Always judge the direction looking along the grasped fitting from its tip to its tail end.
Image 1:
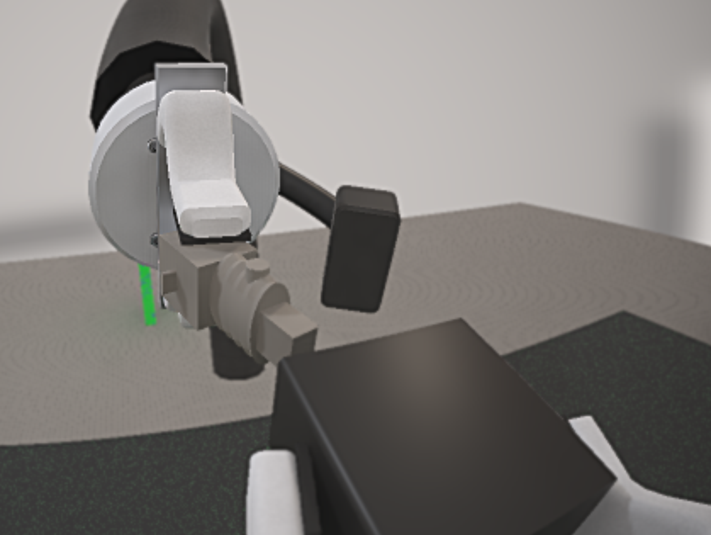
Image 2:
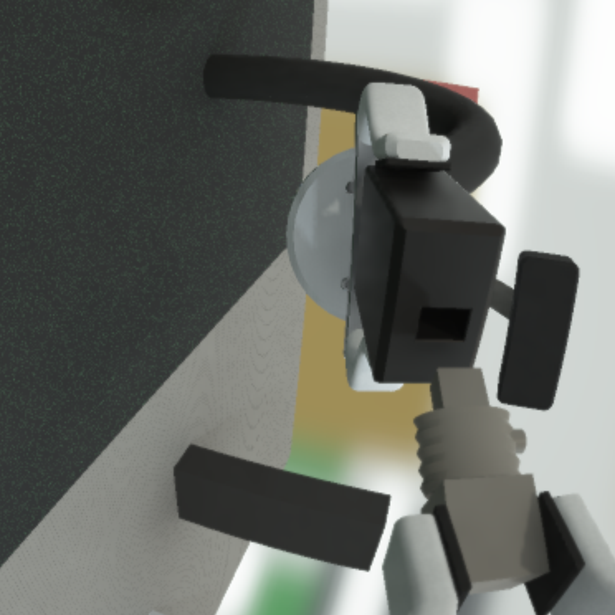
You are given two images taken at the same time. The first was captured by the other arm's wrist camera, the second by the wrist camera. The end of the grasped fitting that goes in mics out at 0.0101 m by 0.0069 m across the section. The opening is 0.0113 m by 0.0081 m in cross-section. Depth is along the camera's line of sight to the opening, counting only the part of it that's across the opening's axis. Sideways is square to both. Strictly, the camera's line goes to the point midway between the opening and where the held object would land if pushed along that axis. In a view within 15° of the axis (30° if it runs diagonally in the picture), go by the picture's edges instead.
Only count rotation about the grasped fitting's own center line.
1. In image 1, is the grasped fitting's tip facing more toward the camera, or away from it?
toward
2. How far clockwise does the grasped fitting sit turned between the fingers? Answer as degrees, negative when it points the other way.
1
